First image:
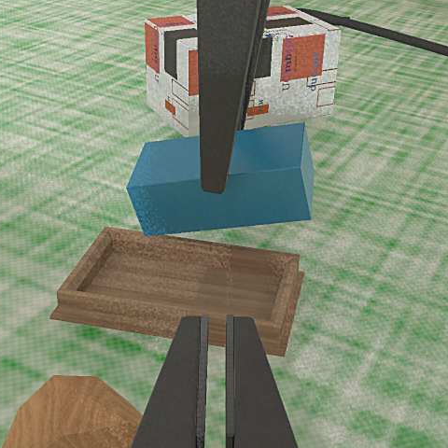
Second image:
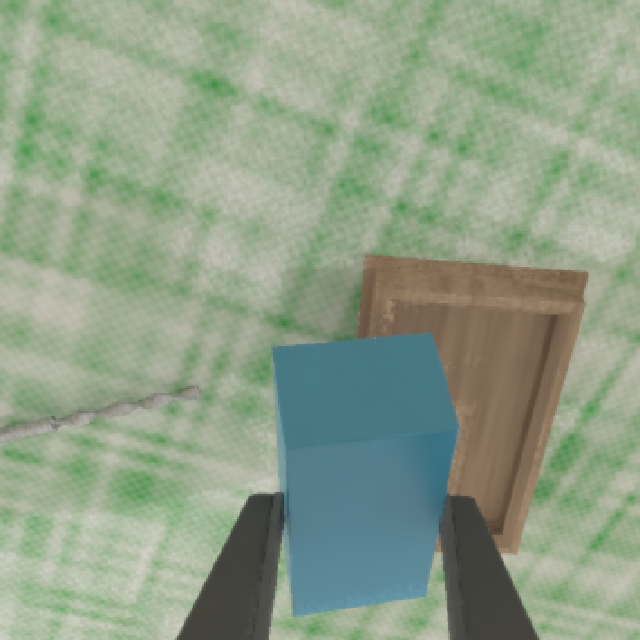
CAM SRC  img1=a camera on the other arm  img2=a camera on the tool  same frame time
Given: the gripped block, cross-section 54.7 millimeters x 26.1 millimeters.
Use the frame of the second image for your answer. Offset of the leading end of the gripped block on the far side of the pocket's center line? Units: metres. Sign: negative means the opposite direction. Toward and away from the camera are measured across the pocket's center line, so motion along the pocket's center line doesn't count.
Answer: -0.0138

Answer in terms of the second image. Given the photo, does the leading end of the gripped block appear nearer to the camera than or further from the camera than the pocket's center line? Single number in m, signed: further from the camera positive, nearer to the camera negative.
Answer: -0.0138

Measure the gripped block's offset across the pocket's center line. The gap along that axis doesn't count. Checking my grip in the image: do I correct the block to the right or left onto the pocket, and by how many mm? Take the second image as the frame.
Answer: Right, 20.6 mm

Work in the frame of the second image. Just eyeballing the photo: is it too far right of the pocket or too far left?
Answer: It's too far left.
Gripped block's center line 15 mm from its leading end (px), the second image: (361, 508)
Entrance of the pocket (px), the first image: (184, 272)
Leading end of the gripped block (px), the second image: (348, 439)
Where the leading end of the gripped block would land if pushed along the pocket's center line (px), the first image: (230, 239)

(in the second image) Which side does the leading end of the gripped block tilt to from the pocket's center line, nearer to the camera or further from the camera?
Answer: Nearer

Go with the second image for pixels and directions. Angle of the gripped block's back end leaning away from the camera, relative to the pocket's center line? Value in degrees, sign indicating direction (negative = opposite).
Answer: 15
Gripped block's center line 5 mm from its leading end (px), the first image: (228, 192)

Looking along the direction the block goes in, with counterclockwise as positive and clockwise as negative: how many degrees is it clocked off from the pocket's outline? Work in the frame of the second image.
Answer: 4°

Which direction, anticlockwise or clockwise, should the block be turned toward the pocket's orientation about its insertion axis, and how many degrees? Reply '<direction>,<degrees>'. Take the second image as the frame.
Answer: clockwise,4
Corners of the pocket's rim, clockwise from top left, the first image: (112, 233), (286, 259), (269, 316), (74, 286)
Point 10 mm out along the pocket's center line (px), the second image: (460, 470)
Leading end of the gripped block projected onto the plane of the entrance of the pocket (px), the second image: (347, 394)
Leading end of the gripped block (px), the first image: (231, 204)
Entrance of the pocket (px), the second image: (455, 437)
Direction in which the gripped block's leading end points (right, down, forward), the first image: [0.19, 0.78, 0.59]

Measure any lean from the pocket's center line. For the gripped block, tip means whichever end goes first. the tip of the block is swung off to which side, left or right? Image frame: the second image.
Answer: left

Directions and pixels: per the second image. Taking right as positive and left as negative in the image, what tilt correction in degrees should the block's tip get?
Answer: 6°
